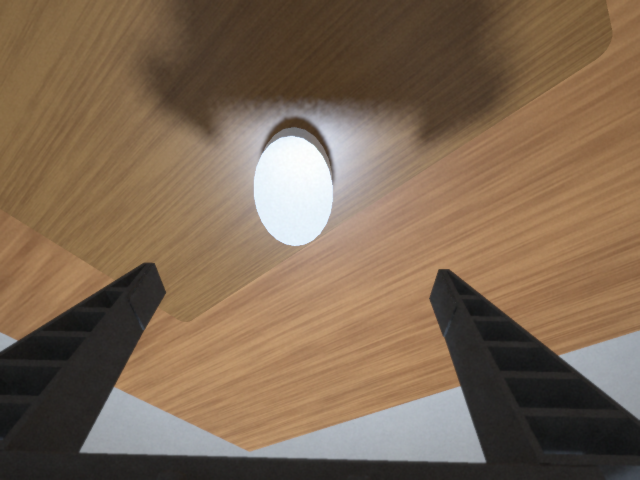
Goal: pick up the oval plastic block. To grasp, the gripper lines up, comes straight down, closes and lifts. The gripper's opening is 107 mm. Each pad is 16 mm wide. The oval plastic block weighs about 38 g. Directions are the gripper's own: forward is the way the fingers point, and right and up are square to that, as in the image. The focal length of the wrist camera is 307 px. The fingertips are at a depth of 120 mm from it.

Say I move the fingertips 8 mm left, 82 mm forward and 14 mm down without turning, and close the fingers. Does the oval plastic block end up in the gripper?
Yes
